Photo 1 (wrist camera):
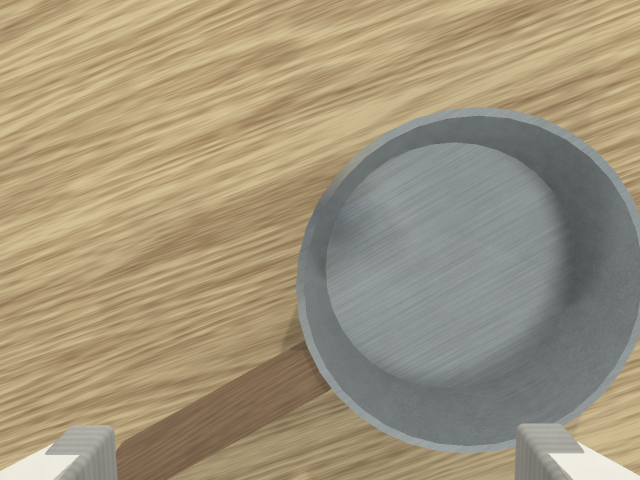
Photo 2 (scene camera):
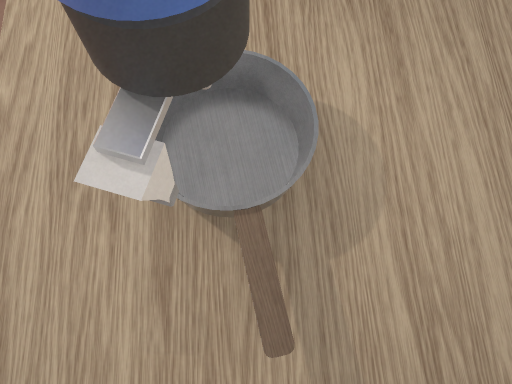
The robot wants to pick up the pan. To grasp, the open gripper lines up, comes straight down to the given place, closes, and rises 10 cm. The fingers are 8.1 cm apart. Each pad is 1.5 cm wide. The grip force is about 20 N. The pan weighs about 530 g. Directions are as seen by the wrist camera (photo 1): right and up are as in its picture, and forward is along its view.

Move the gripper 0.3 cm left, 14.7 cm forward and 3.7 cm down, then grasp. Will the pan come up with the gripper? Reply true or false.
false

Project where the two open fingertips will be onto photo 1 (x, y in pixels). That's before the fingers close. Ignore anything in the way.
(226, 414) and (397, 413)

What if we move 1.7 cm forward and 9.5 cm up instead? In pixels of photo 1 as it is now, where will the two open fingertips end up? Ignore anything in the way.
(144, 32) and (488, 27)

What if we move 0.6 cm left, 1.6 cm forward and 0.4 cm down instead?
(114, 456) and (462, 455)
